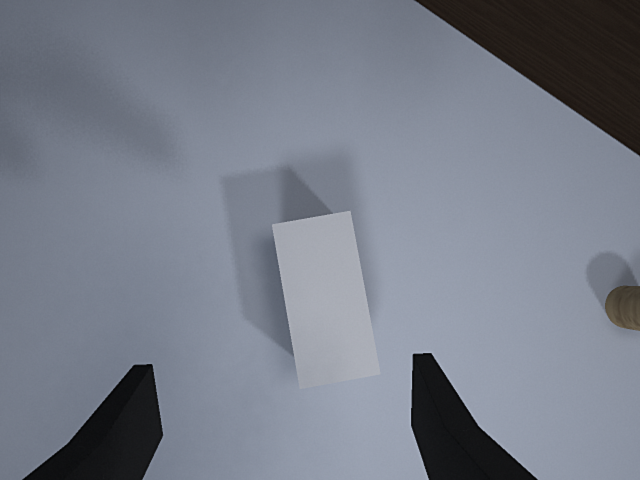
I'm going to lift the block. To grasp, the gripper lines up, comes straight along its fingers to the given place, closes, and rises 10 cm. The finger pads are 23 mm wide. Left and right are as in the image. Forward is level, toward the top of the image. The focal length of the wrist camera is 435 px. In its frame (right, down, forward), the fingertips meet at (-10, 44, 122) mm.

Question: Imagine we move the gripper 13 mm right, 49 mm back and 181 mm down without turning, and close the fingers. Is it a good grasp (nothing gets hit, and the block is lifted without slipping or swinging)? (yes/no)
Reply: no

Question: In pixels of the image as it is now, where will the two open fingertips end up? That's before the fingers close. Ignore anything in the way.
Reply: (270, 397) and (374, 393)

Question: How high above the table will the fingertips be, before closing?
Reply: 9 mm
